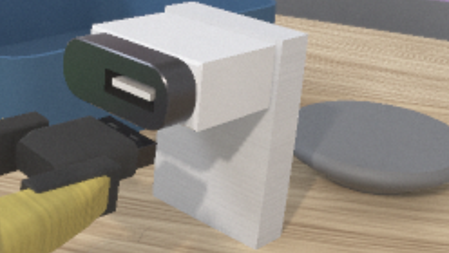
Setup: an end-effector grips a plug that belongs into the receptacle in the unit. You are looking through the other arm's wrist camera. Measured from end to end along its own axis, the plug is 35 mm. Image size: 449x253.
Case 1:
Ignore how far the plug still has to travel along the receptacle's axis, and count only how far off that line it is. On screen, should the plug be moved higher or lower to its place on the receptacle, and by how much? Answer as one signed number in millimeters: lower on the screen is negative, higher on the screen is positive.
+14.0 mm
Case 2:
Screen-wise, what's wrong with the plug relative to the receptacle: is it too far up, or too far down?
It's too far down on the screen.
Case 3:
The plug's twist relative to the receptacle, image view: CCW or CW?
CW
